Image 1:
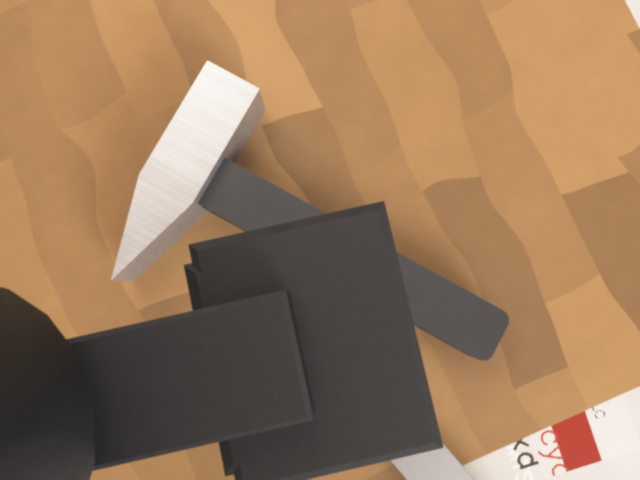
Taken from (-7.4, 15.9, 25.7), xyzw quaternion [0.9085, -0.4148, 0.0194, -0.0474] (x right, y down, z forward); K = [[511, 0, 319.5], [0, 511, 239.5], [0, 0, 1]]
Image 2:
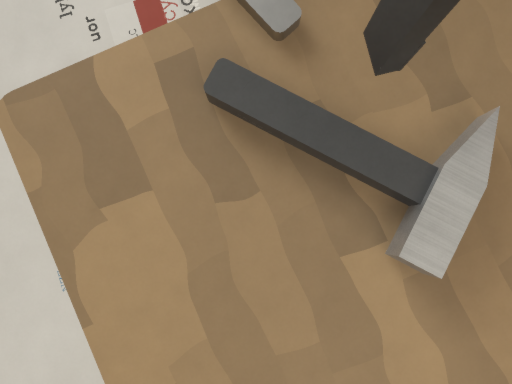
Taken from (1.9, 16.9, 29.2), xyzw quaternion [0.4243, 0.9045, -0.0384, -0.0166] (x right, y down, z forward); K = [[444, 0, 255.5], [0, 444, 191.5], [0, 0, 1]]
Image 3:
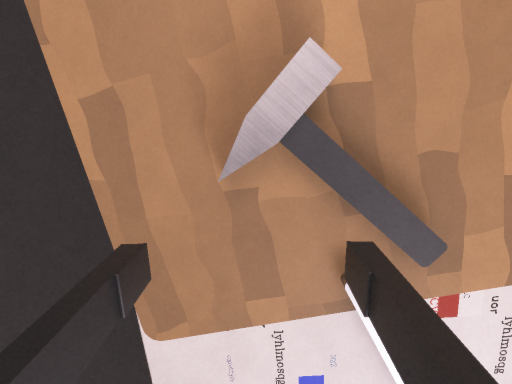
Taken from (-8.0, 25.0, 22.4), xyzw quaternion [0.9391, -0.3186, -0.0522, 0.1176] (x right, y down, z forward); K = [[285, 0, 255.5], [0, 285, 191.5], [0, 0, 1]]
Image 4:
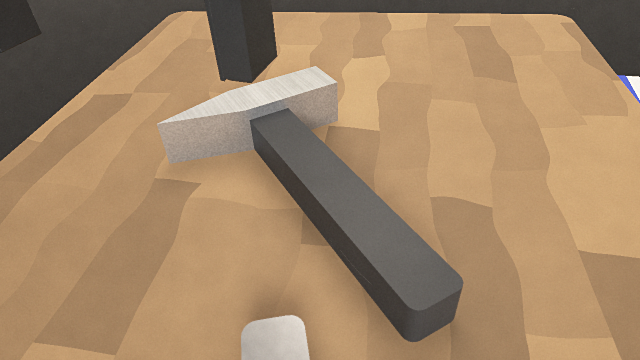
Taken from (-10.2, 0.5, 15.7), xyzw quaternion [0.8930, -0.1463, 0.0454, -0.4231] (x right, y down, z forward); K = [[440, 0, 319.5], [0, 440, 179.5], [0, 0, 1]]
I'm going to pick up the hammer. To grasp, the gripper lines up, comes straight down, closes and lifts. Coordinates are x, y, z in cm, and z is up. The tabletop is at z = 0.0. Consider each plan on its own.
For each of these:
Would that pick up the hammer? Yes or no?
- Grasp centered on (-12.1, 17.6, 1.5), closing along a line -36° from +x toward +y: No
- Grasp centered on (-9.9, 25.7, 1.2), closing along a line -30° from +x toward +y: No
